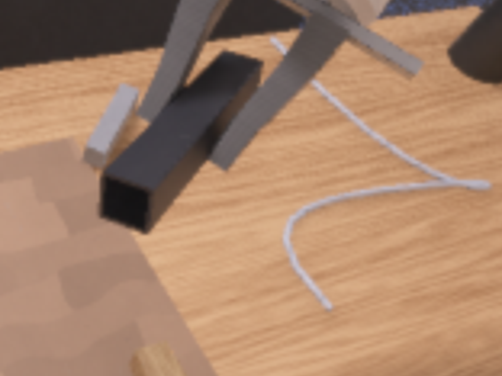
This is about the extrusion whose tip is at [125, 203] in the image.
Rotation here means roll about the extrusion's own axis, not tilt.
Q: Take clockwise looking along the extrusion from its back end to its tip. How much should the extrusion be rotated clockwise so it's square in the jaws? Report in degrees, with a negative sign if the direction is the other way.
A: -17
